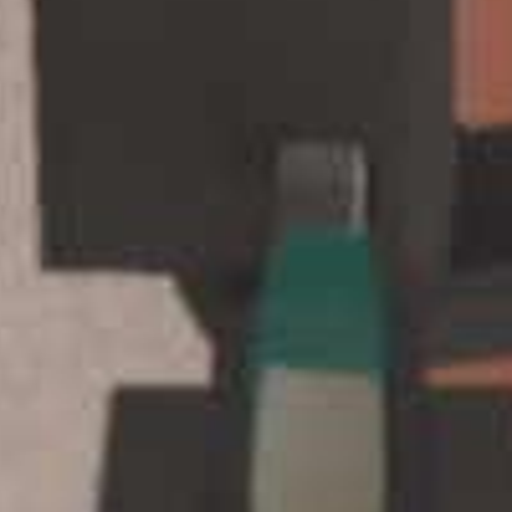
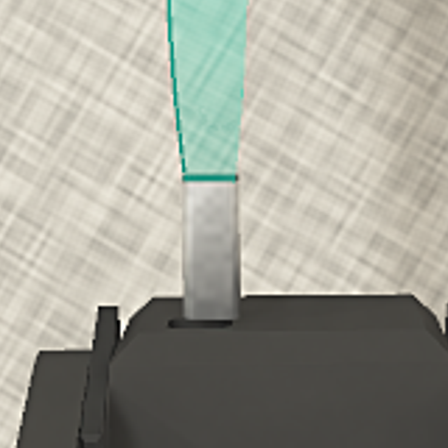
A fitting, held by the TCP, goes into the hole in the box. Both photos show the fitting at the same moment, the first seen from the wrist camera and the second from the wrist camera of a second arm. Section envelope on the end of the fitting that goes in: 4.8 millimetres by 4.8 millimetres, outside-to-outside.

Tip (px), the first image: [321, 177]
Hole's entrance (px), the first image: [330, 188]
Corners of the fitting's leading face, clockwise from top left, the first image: [280, 140], [362, 140], [361, 214], [280, 214]
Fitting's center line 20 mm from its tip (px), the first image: [320, 334]
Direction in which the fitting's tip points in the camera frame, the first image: [0.00, -0.43, 0.90]
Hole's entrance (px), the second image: [200, 323]
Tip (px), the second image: [212, 314]
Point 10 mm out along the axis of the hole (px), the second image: [198, 206]
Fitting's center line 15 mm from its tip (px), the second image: [209, 140]
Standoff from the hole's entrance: 0.6 mm
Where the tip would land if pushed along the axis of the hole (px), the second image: [212, 322]
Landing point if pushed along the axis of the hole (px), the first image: [321, 173]

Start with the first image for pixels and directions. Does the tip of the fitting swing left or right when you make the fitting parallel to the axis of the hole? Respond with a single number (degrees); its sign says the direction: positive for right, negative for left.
4

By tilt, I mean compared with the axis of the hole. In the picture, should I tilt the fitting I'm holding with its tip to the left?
No

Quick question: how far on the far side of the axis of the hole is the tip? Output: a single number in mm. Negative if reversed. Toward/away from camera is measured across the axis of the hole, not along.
-1.0

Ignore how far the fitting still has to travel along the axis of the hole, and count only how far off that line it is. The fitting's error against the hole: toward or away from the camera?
Toward

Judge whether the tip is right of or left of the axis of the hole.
Left

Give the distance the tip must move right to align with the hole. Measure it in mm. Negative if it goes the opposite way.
0.6

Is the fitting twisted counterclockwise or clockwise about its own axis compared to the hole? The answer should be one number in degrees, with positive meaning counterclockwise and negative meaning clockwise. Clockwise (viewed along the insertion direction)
0

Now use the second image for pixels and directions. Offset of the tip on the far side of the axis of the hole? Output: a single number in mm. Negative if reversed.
0.5
